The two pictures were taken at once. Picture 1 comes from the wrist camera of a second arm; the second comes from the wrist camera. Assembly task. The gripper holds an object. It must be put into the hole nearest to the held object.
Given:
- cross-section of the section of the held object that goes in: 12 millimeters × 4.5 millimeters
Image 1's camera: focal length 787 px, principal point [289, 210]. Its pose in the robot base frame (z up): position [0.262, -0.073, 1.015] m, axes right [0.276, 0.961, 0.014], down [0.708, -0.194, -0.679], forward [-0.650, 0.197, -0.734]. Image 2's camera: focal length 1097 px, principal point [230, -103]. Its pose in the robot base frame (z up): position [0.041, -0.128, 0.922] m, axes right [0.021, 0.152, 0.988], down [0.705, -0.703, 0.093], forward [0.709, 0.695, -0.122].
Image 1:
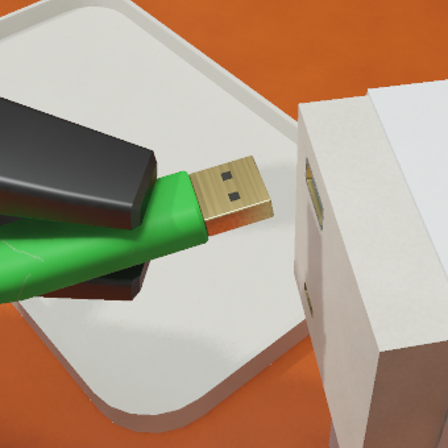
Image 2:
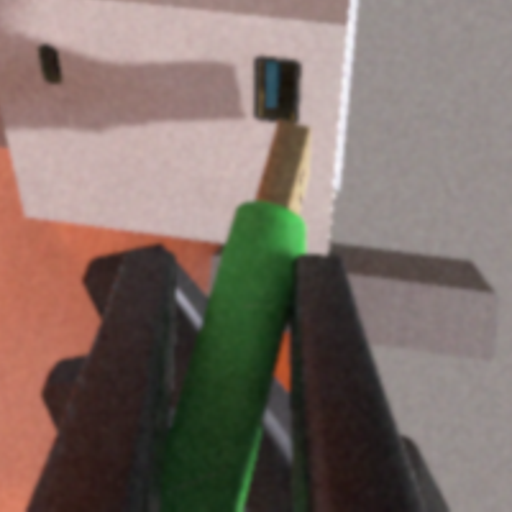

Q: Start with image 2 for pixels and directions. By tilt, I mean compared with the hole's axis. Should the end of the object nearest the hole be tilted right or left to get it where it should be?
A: left
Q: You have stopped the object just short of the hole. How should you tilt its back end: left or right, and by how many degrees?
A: Right, 7°
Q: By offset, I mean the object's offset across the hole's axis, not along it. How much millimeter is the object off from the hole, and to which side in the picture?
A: 3 mm to the right
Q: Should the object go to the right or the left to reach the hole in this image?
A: The left
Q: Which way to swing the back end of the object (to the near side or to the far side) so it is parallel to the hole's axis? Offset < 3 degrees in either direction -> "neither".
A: near side
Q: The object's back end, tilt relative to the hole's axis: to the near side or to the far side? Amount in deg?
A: 7 degrees to the far side
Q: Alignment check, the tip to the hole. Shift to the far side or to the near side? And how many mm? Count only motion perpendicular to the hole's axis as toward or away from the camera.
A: 1 mm to the far side
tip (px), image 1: [263, 185]
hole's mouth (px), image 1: [314, 193]
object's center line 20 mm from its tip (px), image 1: [153, 218]
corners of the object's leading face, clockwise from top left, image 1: [252, 154], [271, 200], [274, 217], [255, 171]
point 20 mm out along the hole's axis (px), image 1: [204, 208]
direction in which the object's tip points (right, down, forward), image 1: [0.95, -0.30, 0.12]
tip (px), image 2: [294, 146]
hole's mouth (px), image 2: [276, 90]
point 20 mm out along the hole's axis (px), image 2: [257, 215]
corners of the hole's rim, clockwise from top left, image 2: [258, 58], [296, 62], [293, 121], [258, 117]
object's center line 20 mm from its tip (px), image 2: [255, 289]
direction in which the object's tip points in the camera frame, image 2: [0.27, -0.71, 0.65]
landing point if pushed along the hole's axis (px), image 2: [301, 91]
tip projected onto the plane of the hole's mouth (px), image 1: [314, 178]
